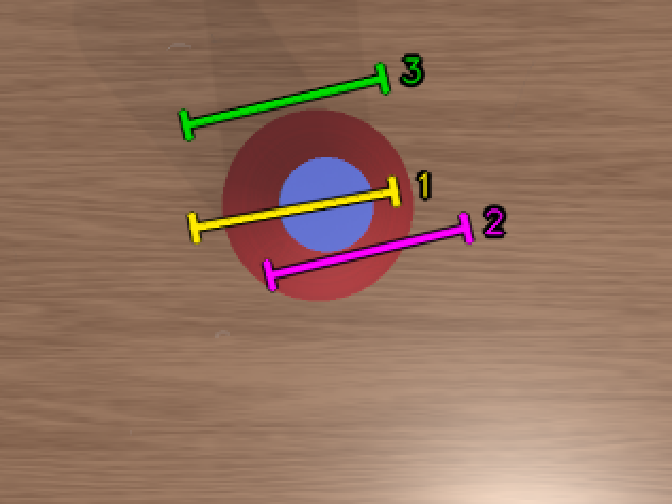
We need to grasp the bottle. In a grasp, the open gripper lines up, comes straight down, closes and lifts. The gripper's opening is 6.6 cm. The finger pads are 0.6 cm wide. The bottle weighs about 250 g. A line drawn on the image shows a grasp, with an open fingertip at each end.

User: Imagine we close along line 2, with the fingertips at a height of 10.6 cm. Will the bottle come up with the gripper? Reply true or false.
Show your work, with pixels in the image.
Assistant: Open fingertips: (269, 275) and (466, 228)
Way in: clear.
The fingers overlap it by 0.4 cm from their tips.
They meet a corner or a slope.
That's too steep for friction to hold.
Answer: false
